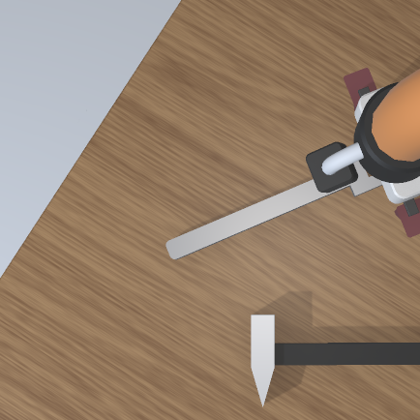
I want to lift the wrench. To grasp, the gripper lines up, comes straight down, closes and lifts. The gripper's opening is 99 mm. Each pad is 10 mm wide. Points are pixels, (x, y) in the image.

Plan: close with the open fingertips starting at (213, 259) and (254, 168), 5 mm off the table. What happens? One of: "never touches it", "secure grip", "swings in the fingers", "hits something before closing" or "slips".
swings in the fingers
